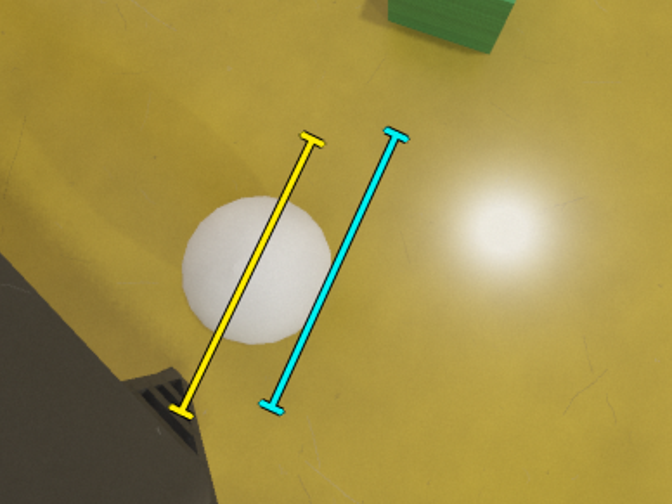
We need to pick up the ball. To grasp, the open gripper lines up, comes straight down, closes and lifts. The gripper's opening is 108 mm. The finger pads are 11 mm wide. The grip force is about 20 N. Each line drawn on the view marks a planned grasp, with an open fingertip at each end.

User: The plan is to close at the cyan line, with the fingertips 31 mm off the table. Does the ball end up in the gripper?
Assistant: No
